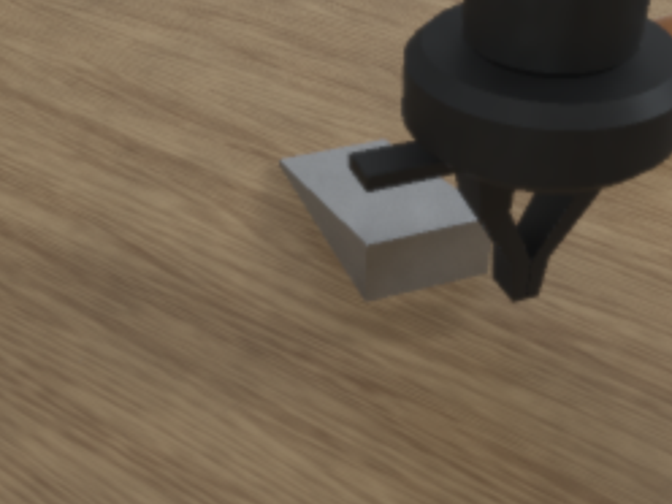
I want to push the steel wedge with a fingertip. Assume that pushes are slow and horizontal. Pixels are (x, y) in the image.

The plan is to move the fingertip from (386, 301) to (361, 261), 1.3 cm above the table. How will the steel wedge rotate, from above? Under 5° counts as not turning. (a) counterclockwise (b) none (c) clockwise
c

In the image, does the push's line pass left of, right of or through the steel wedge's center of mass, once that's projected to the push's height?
Left of it

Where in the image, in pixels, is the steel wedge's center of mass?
(389, 214)

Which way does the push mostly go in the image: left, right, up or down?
up
